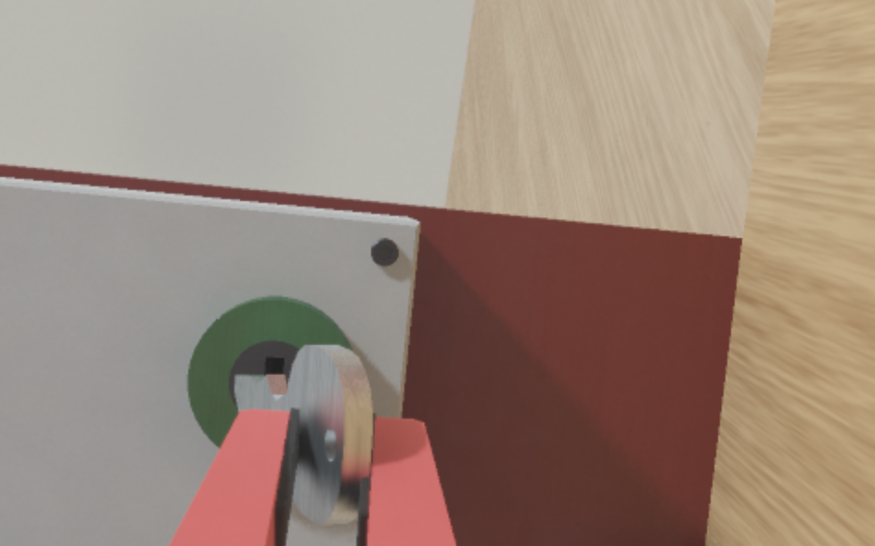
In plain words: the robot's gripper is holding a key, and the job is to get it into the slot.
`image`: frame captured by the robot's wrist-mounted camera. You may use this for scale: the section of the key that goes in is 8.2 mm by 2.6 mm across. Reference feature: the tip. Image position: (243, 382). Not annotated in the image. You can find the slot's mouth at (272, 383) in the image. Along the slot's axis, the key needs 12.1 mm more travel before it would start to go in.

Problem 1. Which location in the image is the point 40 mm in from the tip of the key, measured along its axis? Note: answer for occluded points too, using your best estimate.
(334, 438)
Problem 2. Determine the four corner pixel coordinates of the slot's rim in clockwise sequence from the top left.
(265, 356), (284, 358), (279, 410), (261, 409)
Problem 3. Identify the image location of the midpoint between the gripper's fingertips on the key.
(332, 432)
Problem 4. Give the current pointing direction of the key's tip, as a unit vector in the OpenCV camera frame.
[-0.41, -0.13, 0.90]
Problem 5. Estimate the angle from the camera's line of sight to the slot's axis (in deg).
9°
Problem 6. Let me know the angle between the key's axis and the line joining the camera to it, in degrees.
19°
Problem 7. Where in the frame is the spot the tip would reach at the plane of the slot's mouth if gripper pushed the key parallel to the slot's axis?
(249, 371)
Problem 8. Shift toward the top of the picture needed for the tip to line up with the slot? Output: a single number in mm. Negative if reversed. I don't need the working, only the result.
-2
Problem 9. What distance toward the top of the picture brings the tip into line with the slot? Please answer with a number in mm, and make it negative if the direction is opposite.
-2
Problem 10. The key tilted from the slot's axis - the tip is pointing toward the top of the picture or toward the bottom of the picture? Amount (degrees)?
Up, 2°
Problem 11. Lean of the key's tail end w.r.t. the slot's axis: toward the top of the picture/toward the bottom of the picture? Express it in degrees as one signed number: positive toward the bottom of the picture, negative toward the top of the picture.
2
